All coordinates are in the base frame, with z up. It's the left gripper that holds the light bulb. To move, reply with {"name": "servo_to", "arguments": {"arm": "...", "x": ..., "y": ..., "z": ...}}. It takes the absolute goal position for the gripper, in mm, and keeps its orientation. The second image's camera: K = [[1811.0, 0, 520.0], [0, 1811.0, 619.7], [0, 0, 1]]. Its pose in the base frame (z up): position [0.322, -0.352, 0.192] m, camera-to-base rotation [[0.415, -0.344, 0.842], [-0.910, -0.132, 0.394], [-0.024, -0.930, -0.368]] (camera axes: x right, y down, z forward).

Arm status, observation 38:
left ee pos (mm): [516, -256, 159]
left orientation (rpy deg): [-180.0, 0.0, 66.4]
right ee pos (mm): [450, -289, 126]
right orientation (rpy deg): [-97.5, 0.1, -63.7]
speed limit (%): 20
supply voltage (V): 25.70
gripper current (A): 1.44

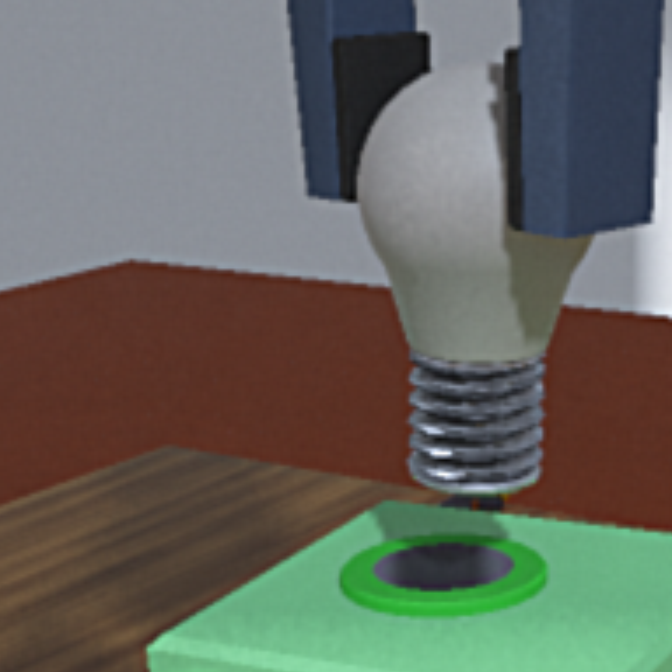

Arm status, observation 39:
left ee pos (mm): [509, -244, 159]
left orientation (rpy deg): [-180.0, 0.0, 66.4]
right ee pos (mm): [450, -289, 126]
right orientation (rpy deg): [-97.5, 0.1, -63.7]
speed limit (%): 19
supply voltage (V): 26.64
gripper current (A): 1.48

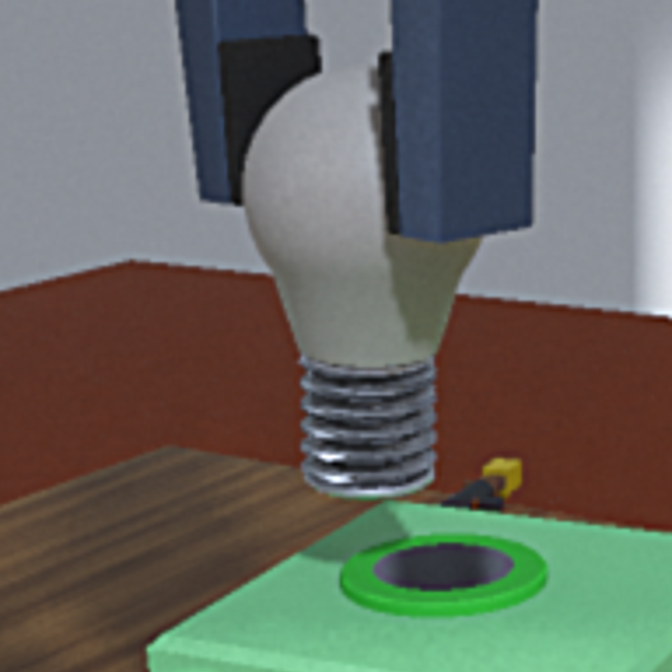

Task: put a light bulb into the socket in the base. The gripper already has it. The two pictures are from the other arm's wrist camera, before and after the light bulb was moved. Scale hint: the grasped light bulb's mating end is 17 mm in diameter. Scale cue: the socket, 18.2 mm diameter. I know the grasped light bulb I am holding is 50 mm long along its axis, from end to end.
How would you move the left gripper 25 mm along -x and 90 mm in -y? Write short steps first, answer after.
Now at [509, -244, 159]
Move by [-25, -90, 0]
x: 509 - 25 = 484
y: -244 - 90 = -334
z: 159 + 0 = 159
So: {"name": "servo_to", "arguments": {"arm": "left", "x": 484, "y": -334, "z": 159}}
